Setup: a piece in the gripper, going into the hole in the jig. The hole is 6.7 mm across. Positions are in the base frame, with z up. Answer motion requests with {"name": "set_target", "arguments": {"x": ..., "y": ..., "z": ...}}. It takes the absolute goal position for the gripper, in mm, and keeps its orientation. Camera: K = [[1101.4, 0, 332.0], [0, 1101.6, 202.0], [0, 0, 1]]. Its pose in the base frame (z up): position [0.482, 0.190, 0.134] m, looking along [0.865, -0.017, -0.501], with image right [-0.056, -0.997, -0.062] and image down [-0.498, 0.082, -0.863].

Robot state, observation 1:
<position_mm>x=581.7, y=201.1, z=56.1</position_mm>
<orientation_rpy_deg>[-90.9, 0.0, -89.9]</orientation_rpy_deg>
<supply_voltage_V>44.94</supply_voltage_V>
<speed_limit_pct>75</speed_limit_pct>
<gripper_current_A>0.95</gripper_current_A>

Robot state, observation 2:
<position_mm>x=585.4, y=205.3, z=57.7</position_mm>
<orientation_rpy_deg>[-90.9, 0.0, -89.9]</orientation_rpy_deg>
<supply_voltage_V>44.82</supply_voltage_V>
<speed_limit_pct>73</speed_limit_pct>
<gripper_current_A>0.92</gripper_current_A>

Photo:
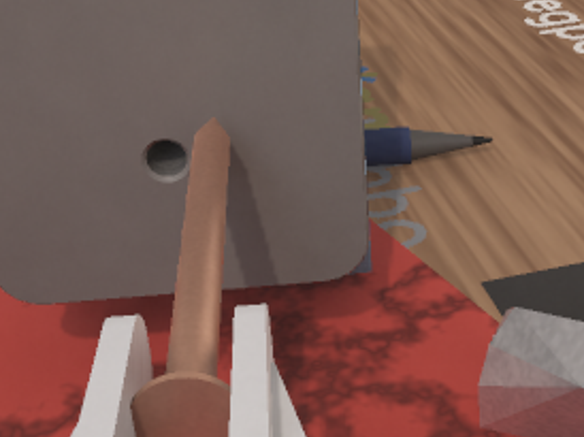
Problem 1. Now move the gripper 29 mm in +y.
{"name": "set_target", "arguments": {"x": 585.4, "y": 234.3, "z": 57.7}}

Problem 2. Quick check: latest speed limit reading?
73%

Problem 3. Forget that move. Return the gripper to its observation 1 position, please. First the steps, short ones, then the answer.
Now at x=585.4, y=205.3, z=57.7
Move by x=-3.7, y=-4.2, z=-1.6
x: 585.4 - 3.7 = 581.7
y: 205.3 - 4.2 = 201.1
z: 57.7 - 1.6 = 56.1
Answer: {"name": "set_target", "arguments": {"x": 581.7, "y": 201.1, "z": 56.1}}

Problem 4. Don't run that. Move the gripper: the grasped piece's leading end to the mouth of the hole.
{"name": "set_target", "arguments": {"x": 586.8, "y": 214.2, "z": 50.2}}
